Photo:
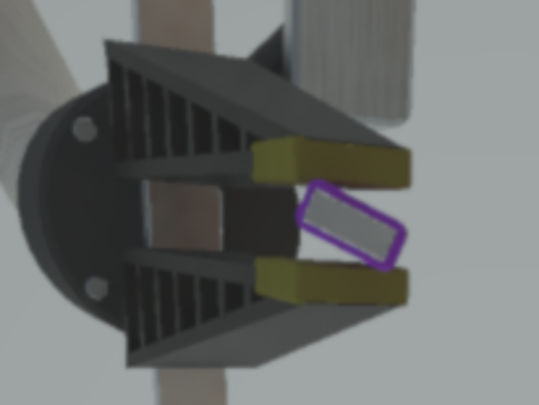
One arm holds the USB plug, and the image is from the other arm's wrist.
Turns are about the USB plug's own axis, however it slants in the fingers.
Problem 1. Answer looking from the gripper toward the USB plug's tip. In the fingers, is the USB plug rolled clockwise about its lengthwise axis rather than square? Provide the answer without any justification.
No
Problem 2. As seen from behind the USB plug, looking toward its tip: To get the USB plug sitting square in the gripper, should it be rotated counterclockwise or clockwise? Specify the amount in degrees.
Clockwise, 23°
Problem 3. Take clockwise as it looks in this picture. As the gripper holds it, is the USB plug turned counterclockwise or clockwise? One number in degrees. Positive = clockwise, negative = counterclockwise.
+23
